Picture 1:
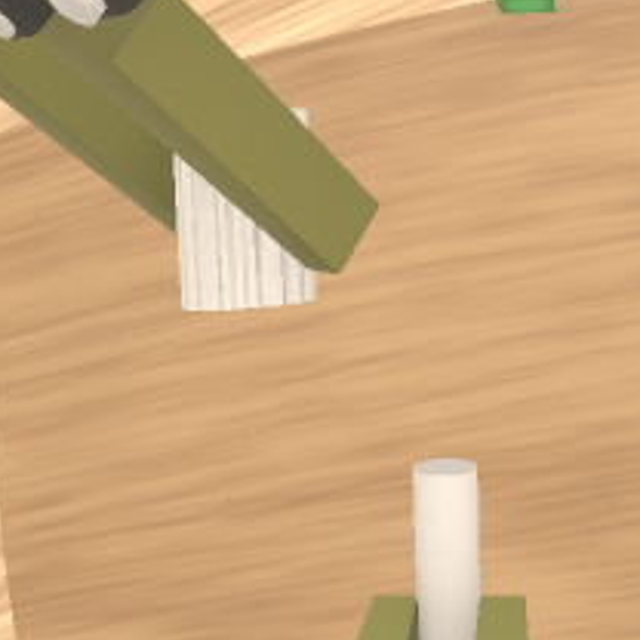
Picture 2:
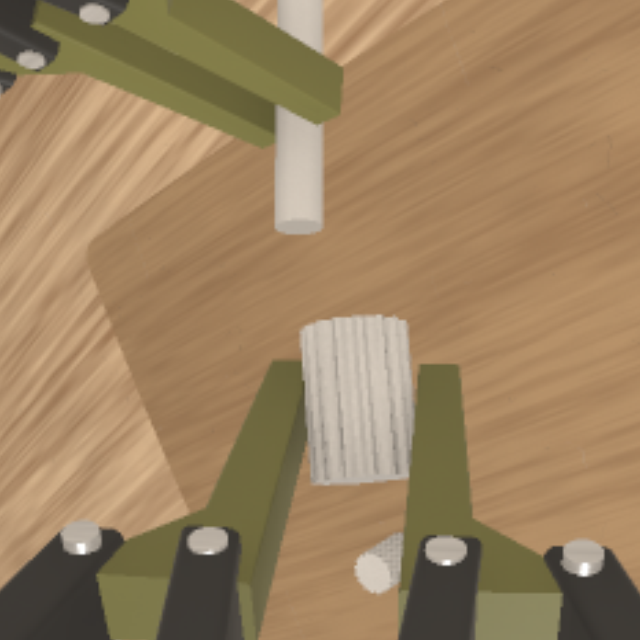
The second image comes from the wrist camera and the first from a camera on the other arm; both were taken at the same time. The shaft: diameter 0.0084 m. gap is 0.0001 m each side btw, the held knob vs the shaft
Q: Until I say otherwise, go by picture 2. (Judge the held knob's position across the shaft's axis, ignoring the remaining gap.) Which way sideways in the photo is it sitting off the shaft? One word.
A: right
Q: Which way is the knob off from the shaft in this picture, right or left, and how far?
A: Right, 8.5 mm
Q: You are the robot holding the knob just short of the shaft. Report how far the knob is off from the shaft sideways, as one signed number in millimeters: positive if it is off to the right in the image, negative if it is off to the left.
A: +8.5 mm
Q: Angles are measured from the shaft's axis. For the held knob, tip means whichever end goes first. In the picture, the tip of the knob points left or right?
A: left
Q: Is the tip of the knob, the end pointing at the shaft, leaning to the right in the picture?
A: No
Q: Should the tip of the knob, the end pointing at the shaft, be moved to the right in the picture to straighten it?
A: Yes
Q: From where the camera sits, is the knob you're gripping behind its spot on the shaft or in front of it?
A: In front
